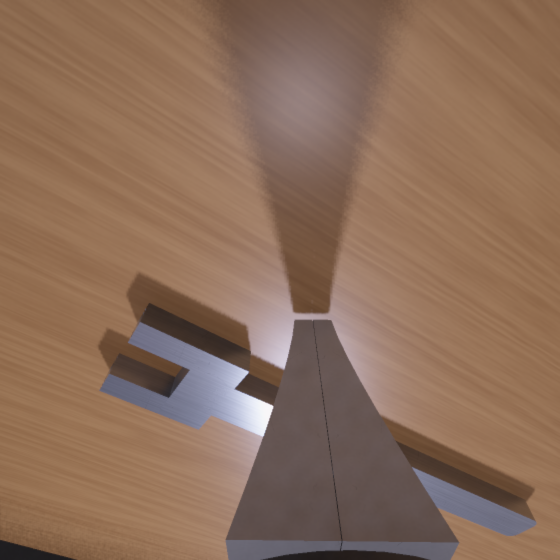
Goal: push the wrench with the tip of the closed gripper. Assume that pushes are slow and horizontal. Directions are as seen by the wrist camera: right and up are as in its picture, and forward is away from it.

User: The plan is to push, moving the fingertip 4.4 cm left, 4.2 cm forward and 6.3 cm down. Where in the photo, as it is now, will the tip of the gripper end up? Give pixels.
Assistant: (215, 443)

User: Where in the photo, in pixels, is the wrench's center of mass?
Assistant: (339, 441)

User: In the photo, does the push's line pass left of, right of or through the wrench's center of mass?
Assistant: Left of it

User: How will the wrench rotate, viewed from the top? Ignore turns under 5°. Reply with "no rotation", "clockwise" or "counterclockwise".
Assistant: counterclockwise

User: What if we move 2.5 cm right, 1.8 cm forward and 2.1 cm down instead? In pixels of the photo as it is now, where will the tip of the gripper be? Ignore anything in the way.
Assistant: (366, 369)
